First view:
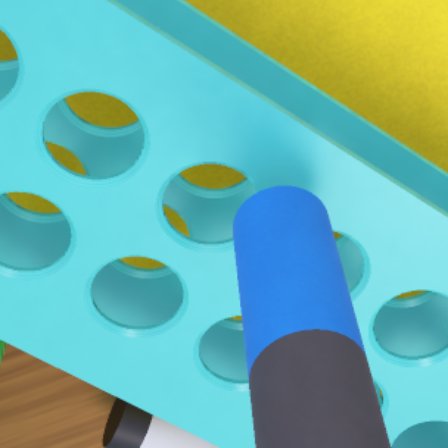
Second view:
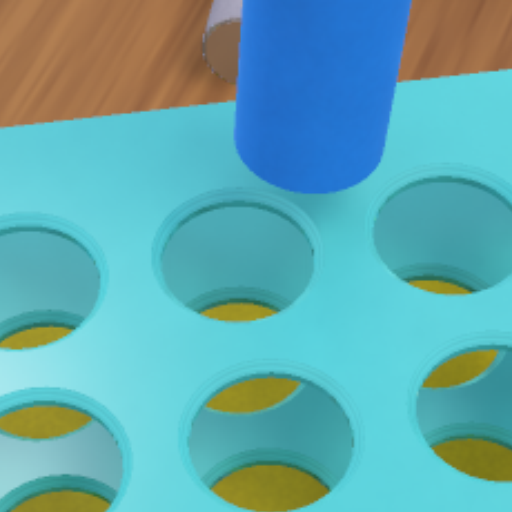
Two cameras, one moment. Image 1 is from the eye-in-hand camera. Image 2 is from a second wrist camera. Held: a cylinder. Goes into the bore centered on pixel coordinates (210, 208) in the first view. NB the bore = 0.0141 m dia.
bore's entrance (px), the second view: [237, 253]
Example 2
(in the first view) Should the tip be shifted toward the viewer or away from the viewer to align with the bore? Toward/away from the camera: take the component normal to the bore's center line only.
away
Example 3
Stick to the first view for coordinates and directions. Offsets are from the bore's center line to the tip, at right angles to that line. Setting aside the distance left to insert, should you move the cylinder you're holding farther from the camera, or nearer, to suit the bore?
Farther
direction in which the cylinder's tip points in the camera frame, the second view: [-0.05, 0.52, 0.85]
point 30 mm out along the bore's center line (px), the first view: [200, 350]
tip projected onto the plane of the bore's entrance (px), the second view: [305, 188]
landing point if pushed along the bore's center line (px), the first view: [278, 201]
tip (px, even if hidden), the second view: [307, 155]
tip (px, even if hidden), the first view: [279, 218]
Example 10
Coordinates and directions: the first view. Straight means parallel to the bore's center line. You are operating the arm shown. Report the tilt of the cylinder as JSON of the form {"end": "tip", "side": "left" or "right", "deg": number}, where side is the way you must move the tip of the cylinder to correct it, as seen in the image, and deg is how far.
{"end": "tip", "side": "right", "deg": 5}
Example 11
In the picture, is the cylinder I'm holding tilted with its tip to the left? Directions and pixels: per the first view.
Yes
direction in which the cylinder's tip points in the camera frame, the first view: [-0.12, -0.45, 0.88]
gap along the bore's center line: 4.4 mm
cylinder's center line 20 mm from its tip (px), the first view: [297, 311]
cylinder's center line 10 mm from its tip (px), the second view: [318, 67]
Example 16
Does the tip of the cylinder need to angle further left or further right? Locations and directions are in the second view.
Further right
